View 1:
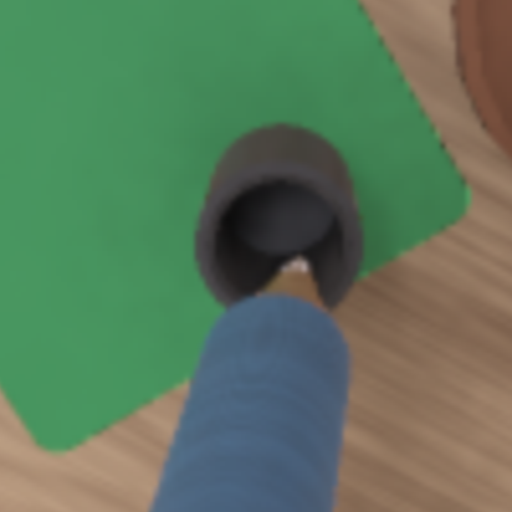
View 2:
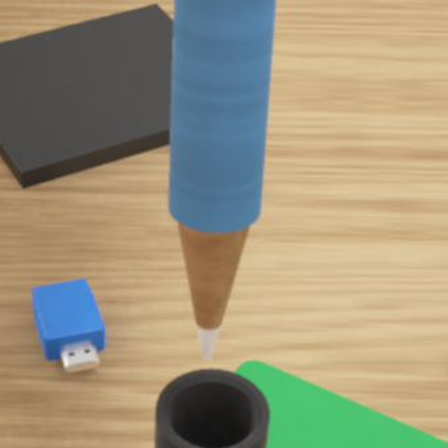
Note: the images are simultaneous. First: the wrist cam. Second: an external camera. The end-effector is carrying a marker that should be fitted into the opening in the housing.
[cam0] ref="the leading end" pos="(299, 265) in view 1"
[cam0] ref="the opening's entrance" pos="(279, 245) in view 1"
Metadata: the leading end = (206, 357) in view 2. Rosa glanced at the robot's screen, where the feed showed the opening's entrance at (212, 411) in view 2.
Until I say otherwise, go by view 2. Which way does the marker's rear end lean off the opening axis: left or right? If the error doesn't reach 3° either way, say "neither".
neither

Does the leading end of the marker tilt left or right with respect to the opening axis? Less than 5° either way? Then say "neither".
neither

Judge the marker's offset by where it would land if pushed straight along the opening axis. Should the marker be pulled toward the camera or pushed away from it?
pushed

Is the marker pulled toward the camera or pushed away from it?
pulled

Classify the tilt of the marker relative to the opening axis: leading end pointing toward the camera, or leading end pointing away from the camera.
toward

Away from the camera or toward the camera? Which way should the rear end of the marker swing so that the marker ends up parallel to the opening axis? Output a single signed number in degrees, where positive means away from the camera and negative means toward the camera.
-10

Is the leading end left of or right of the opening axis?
left

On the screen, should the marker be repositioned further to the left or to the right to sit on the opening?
It should be repositioned further to the right.

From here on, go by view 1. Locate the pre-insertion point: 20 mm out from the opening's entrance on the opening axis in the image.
(277, 277)

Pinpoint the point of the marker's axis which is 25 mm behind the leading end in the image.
(280, 346)

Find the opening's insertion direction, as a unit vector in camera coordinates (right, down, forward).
[-0.08, -0.25, 0.96]

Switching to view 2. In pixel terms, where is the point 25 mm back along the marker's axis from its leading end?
(213, 234)

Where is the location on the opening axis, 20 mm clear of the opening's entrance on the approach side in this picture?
(218, 334)

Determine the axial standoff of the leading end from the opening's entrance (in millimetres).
16.1

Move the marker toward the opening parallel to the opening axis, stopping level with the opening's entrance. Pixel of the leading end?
(202, 418)

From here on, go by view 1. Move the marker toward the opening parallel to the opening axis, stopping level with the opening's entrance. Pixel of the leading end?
(299, 240)

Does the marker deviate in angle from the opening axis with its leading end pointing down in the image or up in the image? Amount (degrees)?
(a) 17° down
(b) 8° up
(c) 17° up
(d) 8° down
b

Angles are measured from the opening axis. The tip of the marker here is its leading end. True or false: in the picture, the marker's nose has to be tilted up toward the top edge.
False
